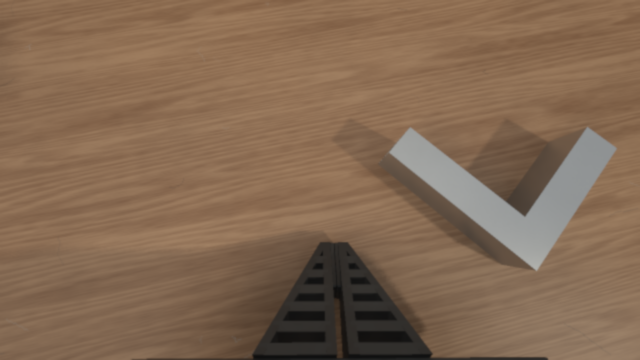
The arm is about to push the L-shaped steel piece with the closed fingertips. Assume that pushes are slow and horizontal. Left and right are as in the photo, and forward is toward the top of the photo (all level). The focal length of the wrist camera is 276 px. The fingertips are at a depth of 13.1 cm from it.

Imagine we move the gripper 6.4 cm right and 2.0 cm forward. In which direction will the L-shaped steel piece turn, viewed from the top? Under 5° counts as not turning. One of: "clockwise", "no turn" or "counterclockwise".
no turn
